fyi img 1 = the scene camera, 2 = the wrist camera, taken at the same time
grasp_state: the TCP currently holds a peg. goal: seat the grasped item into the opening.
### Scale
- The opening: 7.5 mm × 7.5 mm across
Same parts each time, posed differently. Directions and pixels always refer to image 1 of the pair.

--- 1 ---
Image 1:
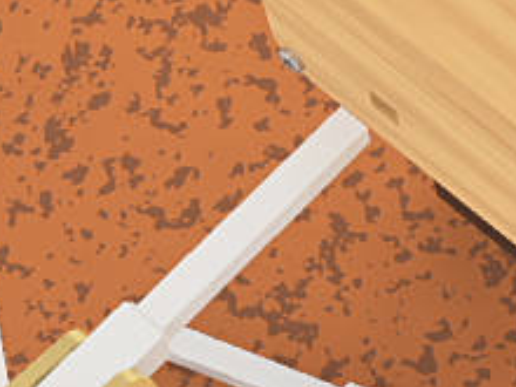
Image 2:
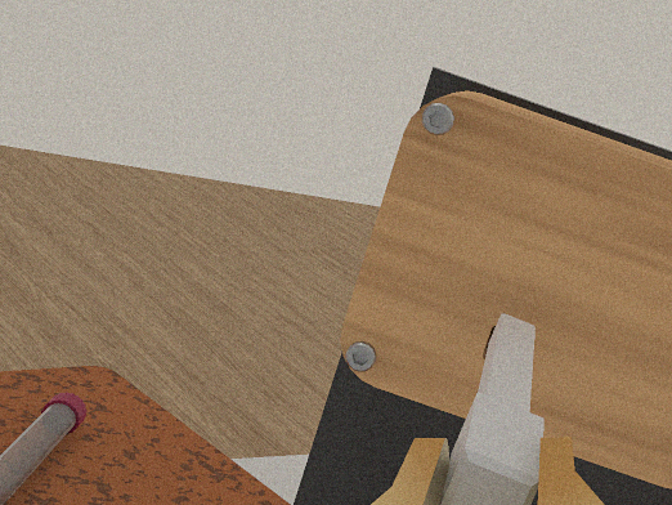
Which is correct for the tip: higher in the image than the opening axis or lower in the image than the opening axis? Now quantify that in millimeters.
2 mm higher

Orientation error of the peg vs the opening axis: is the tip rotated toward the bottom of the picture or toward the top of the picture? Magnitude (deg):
0°

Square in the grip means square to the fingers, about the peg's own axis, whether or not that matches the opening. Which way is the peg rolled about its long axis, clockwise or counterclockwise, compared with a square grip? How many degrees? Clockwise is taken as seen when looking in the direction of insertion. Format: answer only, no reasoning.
24° clockwise

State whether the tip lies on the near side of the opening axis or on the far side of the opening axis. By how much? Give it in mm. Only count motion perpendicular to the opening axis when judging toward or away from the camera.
4 mm to the near side

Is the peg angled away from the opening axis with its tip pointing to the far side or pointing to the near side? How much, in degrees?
0°

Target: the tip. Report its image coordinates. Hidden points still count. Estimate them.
(355, 124)

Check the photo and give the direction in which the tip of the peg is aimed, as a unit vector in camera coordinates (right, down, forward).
[0.64, -0.67, 0.38]

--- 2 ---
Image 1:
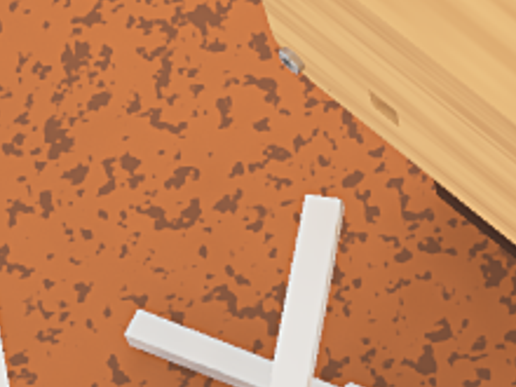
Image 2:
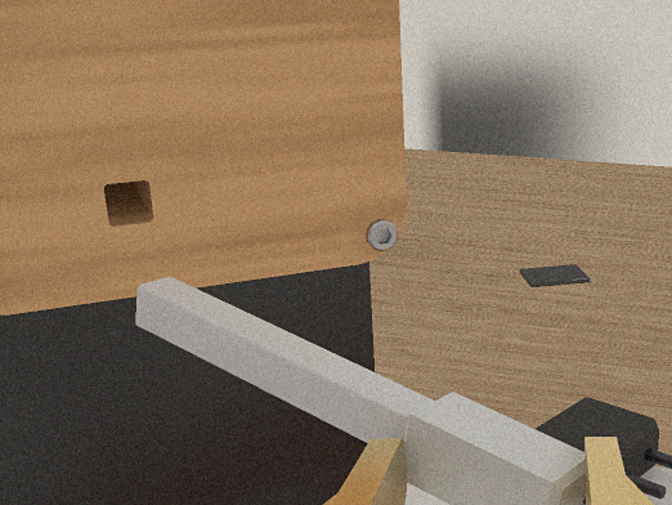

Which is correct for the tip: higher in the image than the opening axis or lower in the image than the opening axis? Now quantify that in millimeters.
5 mm lower

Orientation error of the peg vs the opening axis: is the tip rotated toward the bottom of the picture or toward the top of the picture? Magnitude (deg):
33° up

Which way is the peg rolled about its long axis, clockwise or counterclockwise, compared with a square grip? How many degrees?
23° clockwise

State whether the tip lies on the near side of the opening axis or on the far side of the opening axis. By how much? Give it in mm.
10 mm to the far side

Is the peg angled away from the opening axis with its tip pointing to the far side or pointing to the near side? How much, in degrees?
5° to the far side

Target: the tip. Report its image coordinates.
(325, 201)

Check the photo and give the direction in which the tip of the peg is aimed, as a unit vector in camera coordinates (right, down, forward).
[0.13, -0.93, 0.34]

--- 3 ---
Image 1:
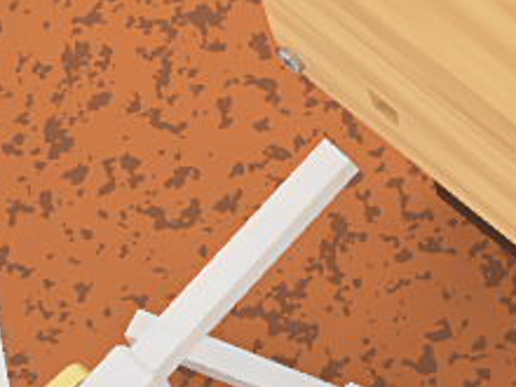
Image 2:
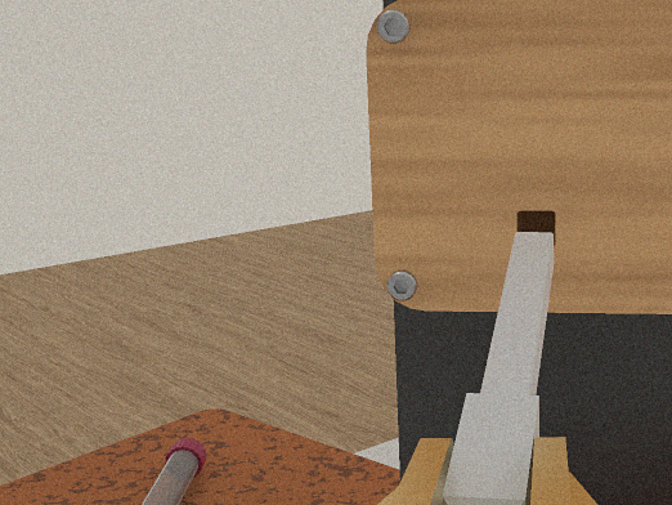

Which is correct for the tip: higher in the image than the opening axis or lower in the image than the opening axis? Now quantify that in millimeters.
1 mm lower

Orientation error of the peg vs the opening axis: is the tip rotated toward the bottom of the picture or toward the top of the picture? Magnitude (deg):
3° up

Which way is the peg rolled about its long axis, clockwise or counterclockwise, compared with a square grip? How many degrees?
1° clockwise

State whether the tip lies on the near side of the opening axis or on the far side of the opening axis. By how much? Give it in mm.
1 mm to the far side

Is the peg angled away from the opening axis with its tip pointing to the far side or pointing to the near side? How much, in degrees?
13° to the near side

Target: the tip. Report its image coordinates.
(342, 153)

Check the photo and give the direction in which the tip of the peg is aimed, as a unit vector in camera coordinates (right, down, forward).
[0.66, -0.73, 0.15]

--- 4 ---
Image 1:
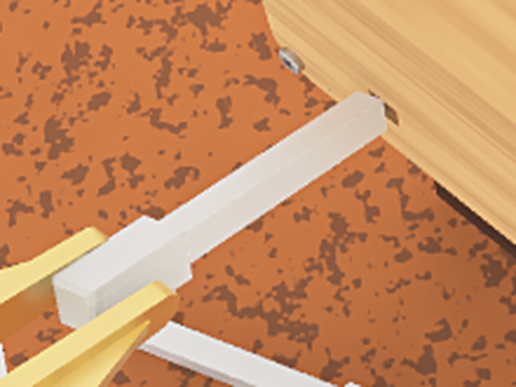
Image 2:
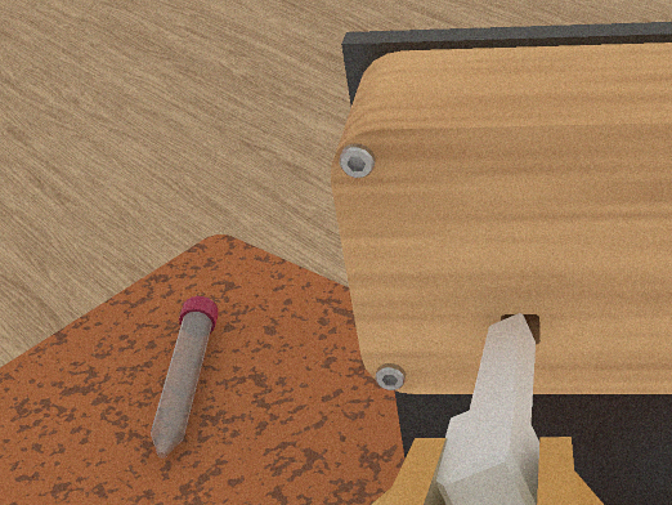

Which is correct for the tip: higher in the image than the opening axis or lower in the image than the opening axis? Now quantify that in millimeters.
1 mm higher

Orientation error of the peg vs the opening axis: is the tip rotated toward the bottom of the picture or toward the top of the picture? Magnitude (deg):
9° down

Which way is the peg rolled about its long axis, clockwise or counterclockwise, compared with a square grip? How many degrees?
23° counterclockwise

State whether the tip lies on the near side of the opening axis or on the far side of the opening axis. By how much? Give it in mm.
1 mm to the far side

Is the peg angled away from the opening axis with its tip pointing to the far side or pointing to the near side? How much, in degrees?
23° to the far side

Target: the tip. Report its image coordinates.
(371, 111)

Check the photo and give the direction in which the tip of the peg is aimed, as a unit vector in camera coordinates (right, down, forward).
[0.57, -0.41, 0.71]

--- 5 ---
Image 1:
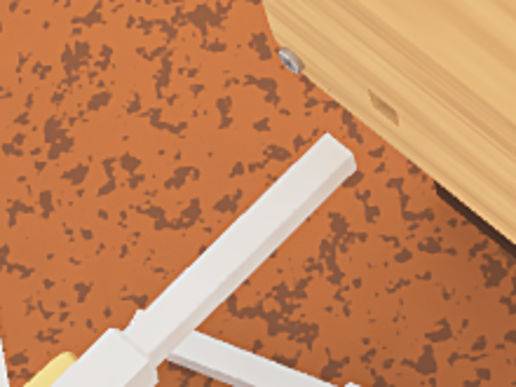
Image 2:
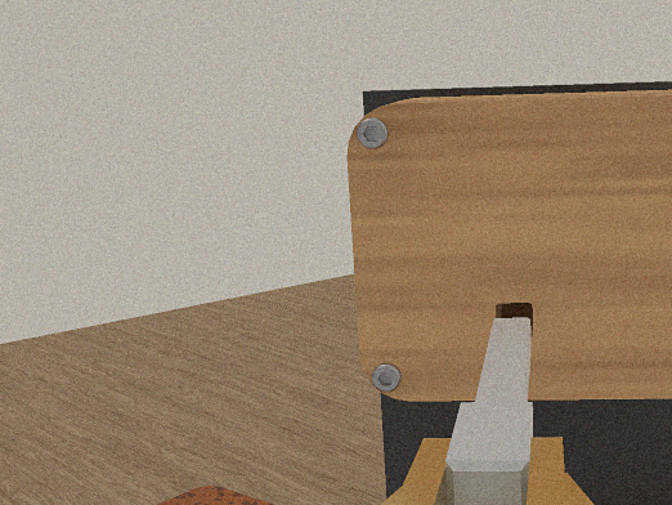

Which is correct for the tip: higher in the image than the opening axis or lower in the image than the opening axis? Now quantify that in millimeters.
0 mm

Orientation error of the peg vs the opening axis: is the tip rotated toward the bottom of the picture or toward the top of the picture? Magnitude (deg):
0°

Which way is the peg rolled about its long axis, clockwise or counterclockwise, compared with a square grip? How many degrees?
0°

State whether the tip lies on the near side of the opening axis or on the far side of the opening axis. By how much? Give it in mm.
0 mm

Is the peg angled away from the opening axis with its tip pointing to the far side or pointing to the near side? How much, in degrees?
0°

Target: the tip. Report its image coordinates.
(341, 150)

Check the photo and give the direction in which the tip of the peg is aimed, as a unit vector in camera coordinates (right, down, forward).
[0.64, -0.67, 0.38]
